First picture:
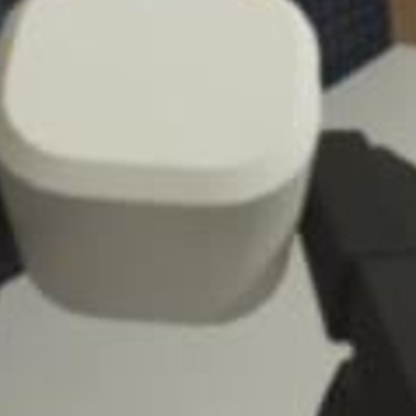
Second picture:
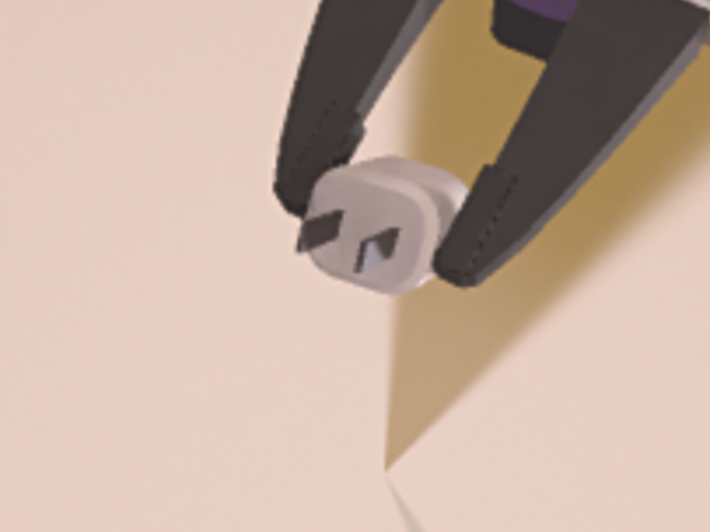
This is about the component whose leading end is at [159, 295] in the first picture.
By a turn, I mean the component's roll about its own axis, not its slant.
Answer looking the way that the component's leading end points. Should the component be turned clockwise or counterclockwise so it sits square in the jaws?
Counterclockwise
